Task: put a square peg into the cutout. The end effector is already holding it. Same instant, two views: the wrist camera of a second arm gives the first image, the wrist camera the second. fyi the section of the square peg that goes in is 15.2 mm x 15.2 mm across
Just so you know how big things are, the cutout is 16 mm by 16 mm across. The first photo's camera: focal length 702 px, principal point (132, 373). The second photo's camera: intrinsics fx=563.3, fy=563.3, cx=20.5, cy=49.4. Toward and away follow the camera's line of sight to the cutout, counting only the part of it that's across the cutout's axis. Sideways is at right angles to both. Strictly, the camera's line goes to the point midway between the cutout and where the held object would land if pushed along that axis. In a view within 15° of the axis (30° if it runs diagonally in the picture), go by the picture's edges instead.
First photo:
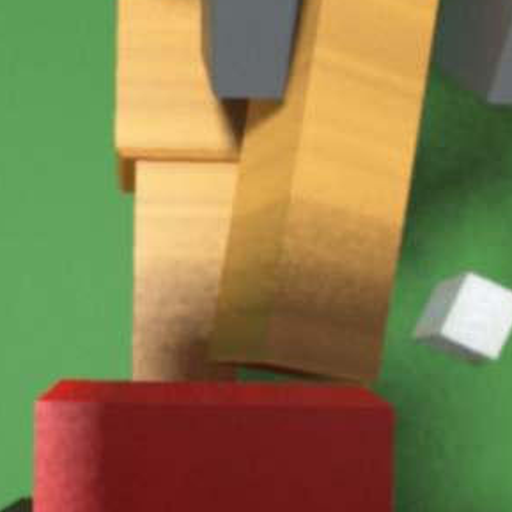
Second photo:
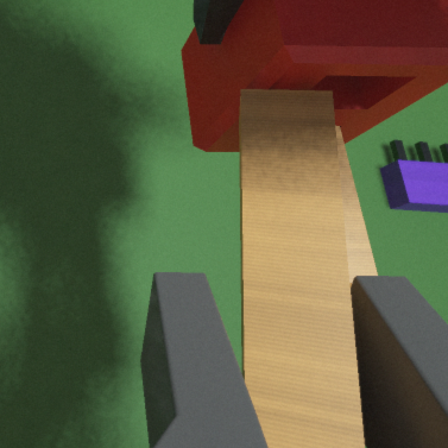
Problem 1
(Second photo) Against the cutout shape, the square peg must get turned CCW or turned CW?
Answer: CW
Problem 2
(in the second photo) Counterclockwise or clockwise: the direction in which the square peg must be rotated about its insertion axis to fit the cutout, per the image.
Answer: clockwise
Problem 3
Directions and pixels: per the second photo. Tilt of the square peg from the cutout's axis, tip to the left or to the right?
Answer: Right
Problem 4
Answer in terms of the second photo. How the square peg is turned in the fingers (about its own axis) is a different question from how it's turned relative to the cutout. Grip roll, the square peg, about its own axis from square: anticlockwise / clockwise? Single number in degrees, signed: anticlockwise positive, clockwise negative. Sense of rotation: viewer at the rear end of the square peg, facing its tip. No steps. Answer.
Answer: 18
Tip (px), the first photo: (287, 372)
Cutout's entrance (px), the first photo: (196, 381)
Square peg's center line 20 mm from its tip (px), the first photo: (312, 214)
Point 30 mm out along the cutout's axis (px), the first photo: (201, 132)
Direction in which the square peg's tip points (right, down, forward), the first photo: [-0.16, 0.99, -0.03]
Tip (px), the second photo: (281, 105)
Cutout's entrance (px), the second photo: (348, 93)
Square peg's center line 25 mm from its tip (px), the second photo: (288, 238)
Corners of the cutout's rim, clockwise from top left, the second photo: (288, 108), (326, 75), (417, 76), (367, 109)
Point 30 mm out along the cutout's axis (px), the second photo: (393, 260)
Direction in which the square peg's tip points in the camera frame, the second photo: [0.16, -0.88, 0.44]
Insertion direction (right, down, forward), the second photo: [0.02, -0.89, 0.46]
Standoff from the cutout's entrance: 1.5 mm
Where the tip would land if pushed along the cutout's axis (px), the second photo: (280, 98)
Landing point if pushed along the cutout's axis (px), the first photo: (287, 383)
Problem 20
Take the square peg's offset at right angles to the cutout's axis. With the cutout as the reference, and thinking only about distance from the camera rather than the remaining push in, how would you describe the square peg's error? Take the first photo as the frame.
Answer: Further from the camera than the target
